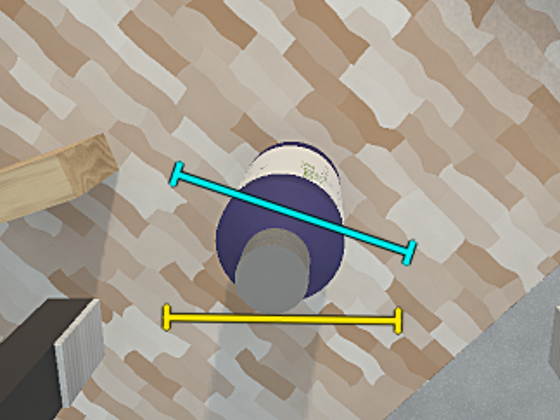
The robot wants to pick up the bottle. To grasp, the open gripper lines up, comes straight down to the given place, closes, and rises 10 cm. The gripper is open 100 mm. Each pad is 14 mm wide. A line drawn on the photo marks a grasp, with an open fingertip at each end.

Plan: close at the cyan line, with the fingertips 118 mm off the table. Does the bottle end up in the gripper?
No
